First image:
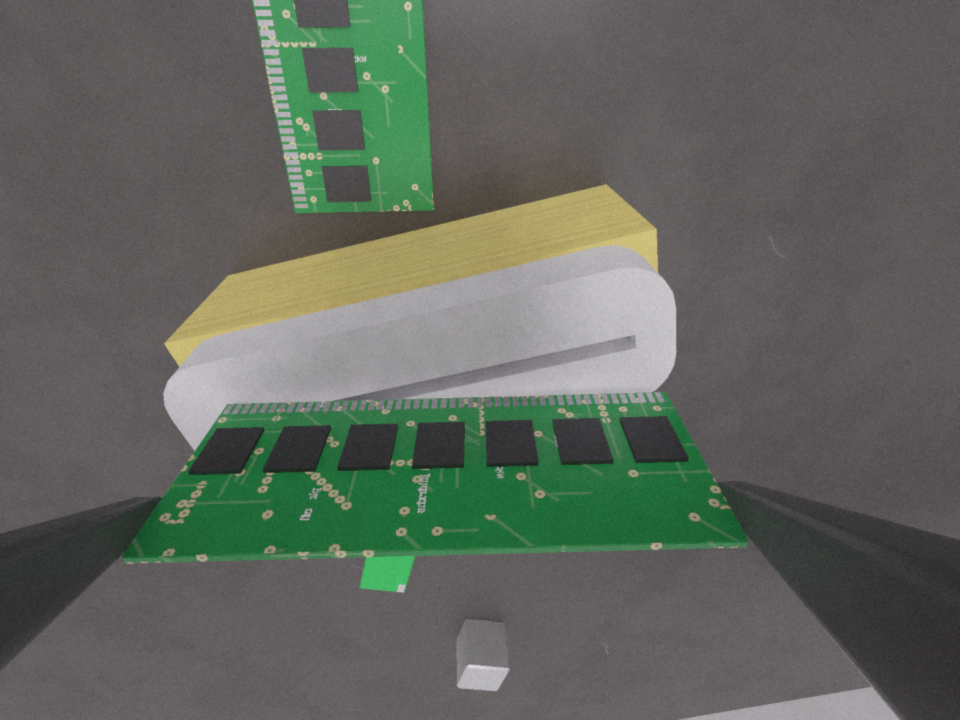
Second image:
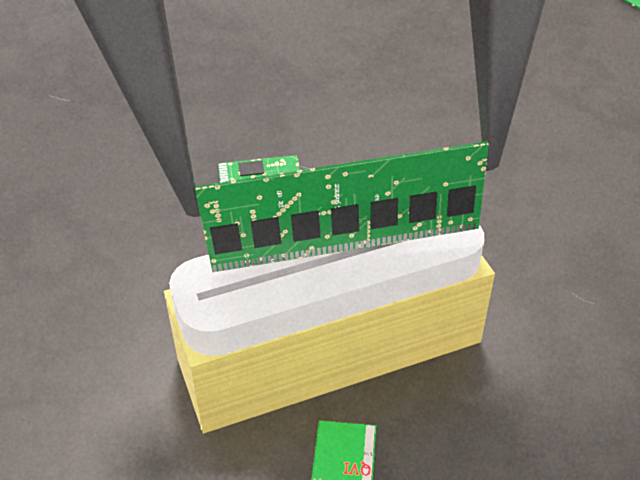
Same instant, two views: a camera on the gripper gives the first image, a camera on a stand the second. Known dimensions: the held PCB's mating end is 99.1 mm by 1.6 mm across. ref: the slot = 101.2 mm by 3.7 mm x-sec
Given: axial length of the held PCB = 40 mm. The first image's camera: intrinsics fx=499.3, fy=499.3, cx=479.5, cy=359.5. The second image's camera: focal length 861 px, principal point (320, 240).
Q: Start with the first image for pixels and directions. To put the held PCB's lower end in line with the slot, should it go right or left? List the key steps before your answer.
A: Leading end at (446, 400), slot at (419, 388)
Gap along the axis ≈ 4.4 mm
Pushed straight in, it lands at (446, 388)
Its miss has a component of 26.4 px right
Scale that way ≈ 4.29 px/mm
Offset = 26.4 / 4.29 = 6.2 mm
Answer: Left
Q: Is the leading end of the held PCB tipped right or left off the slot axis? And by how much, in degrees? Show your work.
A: Leading end at (446, 400)
30 mm back along its center line: (438, 502)
If it were straight, that would be at (446, 502)
The difference has a component of 7.7 px left
At about 5.69 px/mm, that's 7.7 / 5.69 = 1.4 mm
Its back end leans asin(1.4 / 30) = 3° that way, so its leading end points right
Answer: Right, 3 degrees
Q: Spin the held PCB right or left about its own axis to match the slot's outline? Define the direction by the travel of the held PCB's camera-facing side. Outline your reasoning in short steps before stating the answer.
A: Across its leading end, its midline runs from (240, 405) to (653, 394)
Matched to the slot, that would run from (254, 436) to (655, 360)
So it's rolled about 11° right
Answer: Left
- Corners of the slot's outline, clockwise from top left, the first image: (215, 426), (632, 335), (633, 348), (223, 437)
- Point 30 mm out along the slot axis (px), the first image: (412, 483)
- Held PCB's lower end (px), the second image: (347, 249)
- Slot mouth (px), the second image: (330, 259)
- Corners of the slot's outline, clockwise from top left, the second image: (197, 293), (449, 221), (453, 227), (200, 300)
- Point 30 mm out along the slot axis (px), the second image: (330, 198)
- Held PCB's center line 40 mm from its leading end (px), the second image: (343, 165)
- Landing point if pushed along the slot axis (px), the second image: (346, 257)
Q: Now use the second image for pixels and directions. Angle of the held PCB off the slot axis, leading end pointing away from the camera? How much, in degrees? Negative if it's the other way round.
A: 0
